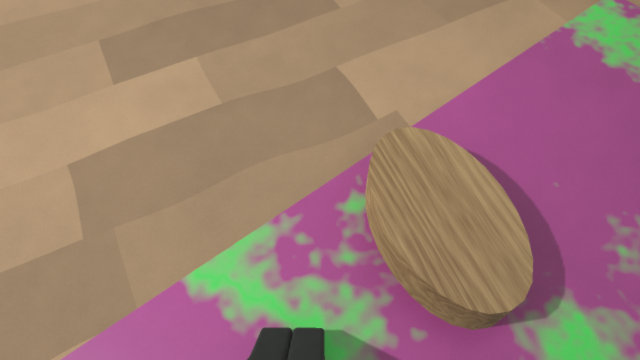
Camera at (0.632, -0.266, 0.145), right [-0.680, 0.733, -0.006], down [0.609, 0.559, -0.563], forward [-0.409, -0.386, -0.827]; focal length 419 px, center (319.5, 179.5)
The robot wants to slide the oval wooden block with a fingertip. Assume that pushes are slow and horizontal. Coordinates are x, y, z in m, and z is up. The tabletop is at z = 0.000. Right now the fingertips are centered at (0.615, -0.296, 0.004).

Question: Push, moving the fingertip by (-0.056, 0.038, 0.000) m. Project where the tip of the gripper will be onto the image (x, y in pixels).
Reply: (487, 295)

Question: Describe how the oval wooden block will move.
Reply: It slides, and turns counterclockwise by about 30° (seen from above).
